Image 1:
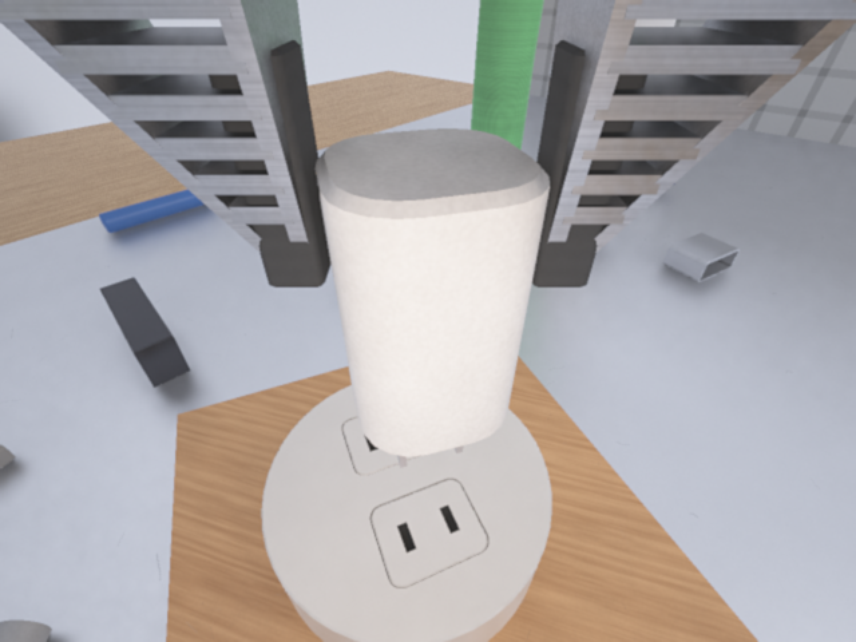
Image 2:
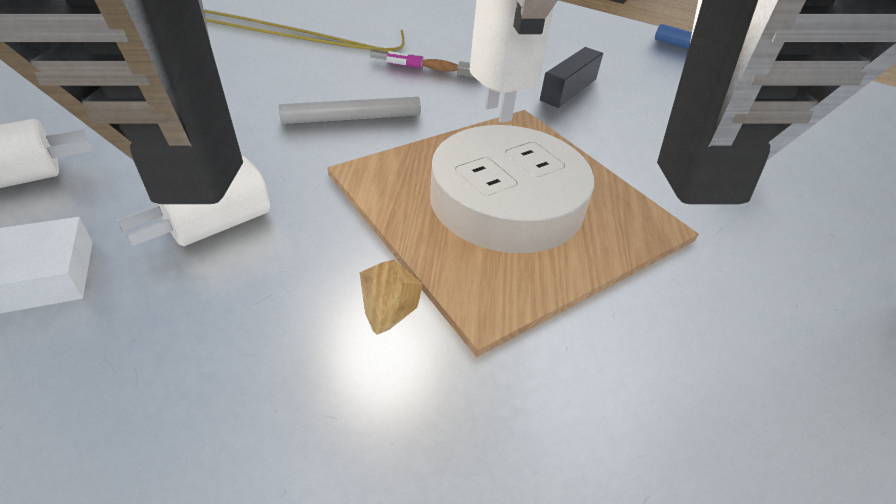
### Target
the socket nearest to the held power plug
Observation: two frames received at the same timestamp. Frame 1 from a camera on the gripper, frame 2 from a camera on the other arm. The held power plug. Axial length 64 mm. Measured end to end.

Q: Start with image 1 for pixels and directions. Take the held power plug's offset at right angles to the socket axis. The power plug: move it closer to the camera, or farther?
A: Closer
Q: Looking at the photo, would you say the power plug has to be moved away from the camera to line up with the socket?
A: No
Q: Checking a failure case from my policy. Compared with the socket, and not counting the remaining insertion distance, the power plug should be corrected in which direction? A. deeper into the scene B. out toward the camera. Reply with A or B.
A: B
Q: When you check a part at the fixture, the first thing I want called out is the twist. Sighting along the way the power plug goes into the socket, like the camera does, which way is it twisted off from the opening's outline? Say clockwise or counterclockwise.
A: clockwise
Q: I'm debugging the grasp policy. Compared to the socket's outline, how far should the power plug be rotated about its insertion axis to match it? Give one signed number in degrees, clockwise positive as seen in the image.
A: -7°
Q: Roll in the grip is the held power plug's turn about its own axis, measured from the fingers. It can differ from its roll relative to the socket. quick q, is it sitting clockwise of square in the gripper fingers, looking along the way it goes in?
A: no
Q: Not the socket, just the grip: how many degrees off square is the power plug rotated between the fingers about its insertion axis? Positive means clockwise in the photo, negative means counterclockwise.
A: -16°
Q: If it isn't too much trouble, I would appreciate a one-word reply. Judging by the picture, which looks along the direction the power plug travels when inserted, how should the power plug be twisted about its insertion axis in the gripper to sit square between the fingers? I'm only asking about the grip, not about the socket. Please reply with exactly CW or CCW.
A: CW
